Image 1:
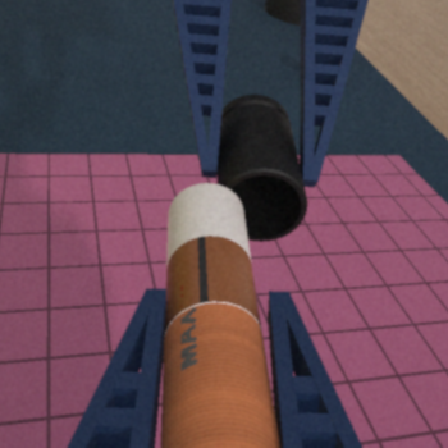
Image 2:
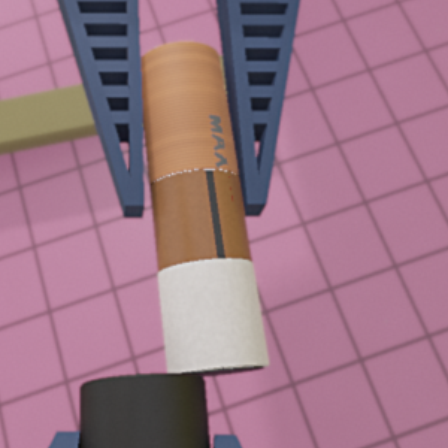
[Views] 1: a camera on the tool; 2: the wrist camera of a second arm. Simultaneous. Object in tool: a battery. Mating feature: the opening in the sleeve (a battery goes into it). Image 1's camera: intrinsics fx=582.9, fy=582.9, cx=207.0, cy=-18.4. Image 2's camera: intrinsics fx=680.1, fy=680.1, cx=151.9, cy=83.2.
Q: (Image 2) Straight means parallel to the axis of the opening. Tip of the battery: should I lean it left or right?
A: Left.
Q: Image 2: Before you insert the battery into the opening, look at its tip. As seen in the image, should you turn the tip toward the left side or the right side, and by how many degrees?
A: The left side, 2 degrees
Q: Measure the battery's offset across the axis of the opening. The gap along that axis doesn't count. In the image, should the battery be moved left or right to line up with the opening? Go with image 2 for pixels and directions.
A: Left
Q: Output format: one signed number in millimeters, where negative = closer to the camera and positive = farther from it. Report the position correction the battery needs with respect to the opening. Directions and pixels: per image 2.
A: -2
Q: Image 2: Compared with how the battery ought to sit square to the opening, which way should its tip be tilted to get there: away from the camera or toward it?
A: Toward it
